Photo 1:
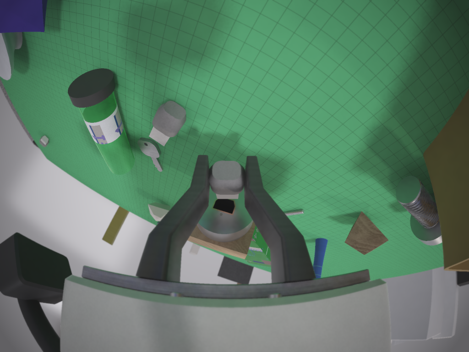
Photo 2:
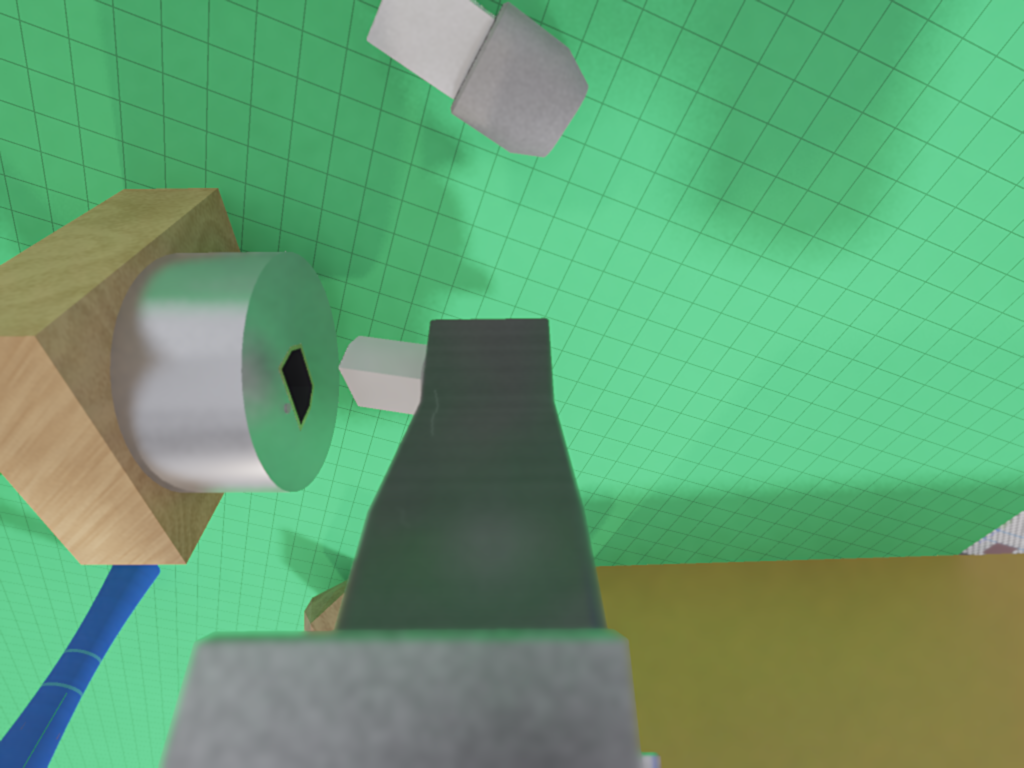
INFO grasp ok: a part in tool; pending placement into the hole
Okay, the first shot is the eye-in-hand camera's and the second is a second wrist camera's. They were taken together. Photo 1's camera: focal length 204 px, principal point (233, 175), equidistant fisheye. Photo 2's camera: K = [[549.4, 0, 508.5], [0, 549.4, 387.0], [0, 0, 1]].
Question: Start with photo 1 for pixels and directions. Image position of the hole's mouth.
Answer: (224, 204)

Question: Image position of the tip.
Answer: (227, 192)

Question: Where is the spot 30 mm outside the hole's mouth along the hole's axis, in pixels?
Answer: (224, 182)

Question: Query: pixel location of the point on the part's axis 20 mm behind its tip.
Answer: (227, 181)

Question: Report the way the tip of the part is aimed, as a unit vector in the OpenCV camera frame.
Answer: [-0.01, 0.38, 0.92]

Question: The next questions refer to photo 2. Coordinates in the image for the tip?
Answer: (356, 368)

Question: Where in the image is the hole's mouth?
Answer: (299, 382)

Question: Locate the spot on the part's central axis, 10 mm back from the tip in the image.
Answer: (401, 375)

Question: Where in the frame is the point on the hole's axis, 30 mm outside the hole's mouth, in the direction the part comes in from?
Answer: (448, 381)

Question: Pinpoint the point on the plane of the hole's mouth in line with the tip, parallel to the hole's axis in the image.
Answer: (307, 368)

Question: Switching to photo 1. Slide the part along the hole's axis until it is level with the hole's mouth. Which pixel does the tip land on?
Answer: (227, 198)

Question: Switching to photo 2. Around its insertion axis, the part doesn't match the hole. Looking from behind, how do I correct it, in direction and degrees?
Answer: Clockwise by 17°

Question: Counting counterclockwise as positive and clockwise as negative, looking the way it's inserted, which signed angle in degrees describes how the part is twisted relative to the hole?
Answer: 17°

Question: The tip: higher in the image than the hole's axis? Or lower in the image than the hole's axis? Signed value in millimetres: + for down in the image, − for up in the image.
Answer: -2.8

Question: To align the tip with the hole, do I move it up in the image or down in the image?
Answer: Down

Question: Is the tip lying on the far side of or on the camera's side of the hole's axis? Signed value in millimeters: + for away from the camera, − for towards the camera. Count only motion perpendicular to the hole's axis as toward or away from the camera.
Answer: 4.3

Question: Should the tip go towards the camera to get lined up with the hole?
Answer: Yes

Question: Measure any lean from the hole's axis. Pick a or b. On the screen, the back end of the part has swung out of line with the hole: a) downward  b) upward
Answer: a

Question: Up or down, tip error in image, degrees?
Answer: Up 8°

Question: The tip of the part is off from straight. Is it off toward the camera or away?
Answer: away

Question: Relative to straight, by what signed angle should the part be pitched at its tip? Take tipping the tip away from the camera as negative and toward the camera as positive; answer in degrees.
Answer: +7°

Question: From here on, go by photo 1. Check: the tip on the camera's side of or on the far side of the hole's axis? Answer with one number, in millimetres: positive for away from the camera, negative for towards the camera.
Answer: 4.7

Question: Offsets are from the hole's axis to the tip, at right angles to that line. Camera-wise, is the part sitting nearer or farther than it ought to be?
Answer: farther

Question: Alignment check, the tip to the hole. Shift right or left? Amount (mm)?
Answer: 2.0 mm left
